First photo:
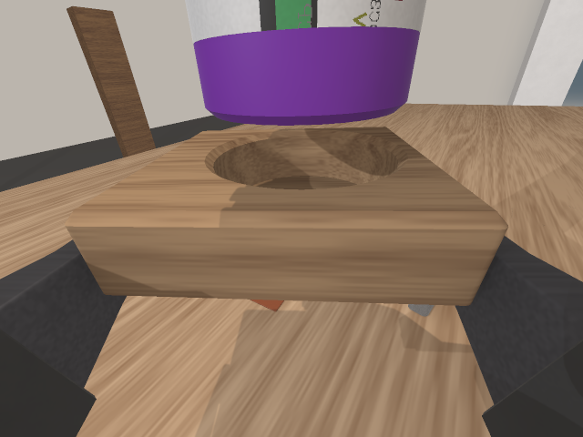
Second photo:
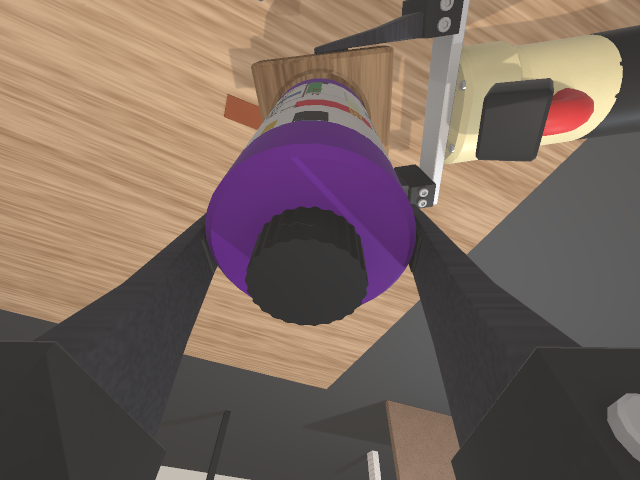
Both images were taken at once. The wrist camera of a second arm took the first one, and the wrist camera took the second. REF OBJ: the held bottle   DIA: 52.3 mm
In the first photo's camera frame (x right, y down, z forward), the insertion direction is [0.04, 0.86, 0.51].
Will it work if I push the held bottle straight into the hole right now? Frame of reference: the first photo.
Yes. It's lined up and straight, so slide it straight in.
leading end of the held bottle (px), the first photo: [303, 108]
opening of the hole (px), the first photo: [303, 149]
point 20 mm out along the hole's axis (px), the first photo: [303, 73]
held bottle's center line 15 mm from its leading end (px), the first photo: [303, 42]
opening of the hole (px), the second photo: [319, 127]
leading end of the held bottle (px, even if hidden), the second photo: [319, 133]
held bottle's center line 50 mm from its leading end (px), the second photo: [316, 170]
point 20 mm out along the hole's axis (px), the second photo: [319, 138]
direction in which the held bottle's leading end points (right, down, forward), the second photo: [0.04, -0.60, 0.80]
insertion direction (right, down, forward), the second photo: [0.04, -0.60, 0.80]
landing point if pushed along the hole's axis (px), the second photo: [320, 127]
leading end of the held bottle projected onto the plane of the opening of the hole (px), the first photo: [303, 149]
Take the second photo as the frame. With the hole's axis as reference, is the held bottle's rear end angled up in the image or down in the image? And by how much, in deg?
0 degrees
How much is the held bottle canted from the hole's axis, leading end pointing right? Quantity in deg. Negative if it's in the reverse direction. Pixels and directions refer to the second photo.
0
